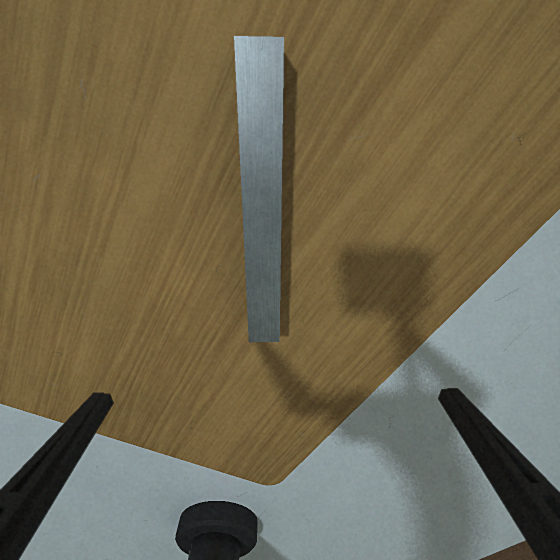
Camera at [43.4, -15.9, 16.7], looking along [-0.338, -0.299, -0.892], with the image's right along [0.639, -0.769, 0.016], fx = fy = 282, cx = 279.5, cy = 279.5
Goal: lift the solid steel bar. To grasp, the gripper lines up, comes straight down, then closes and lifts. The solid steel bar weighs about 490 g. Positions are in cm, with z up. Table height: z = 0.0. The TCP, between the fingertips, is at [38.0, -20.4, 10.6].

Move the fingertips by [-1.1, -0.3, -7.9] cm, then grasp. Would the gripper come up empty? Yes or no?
Yes

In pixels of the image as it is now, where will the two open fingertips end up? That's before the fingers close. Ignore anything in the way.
[180, 296] and [355, 295]
